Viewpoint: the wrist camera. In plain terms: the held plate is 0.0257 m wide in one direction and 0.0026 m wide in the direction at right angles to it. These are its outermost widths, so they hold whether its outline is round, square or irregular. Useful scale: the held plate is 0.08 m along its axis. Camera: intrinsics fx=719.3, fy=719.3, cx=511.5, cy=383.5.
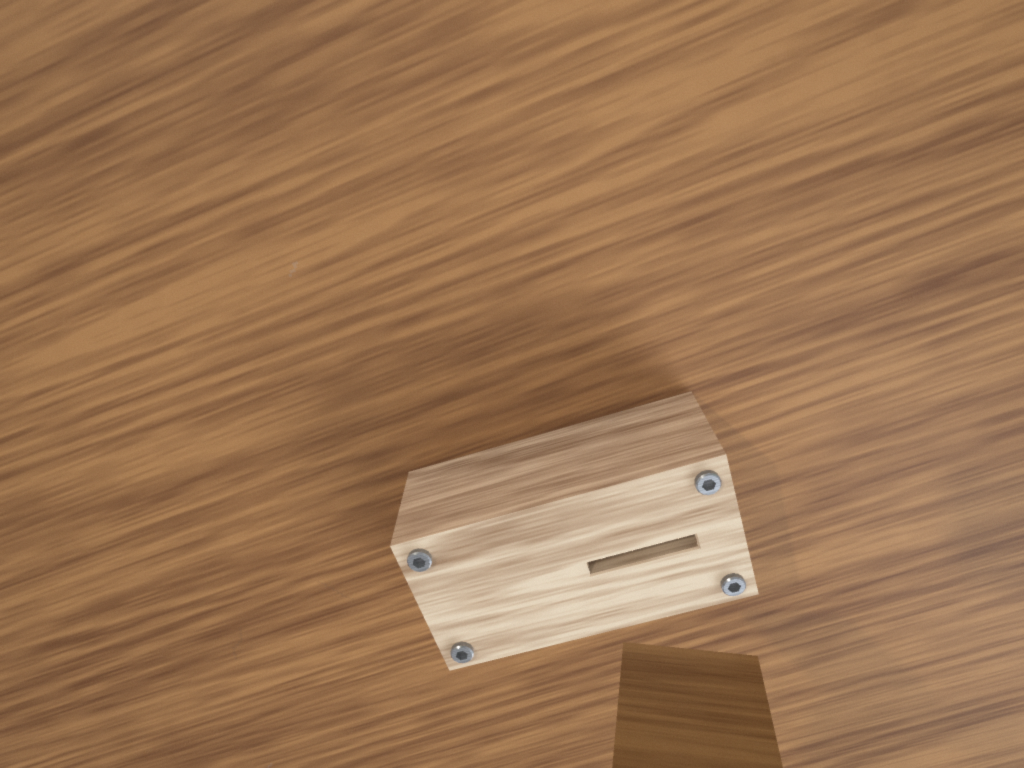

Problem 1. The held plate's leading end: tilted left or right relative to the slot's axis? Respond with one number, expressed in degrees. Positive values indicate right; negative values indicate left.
8
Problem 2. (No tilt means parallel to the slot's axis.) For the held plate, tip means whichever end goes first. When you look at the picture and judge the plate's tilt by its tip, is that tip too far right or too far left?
The tip is too far right.
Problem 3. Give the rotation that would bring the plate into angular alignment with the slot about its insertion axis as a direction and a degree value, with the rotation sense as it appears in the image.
anticlockwise 16 deg
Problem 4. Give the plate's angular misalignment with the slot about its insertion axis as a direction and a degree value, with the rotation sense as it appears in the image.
clockwise 16 deg
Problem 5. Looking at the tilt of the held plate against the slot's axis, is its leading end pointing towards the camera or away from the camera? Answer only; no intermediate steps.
away
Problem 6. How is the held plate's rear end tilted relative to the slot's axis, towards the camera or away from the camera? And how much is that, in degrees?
towards, 14°
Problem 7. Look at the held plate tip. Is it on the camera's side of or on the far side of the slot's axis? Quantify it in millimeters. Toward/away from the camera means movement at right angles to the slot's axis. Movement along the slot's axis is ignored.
camera's side, 0.3 mm
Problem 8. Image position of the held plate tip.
(689, 654)
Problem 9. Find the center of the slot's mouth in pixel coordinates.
(642, 555)
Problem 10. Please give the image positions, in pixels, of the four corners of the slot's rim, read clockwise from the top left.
(586, 563), (695, 535), (698, 547), (590, 575)
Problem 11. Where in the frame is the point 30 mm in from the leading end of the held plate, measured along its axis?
(696, 763)
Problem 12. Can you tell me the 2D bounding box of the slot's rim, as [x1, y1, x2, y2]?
[586, 535, 698, 575]
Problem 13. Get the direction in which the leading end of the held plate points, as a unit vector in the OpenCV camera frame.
[0.20, -0.21, 0.96]
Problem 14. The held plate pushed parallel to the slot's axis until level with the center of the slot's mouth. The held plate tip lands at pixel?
(657, 550)
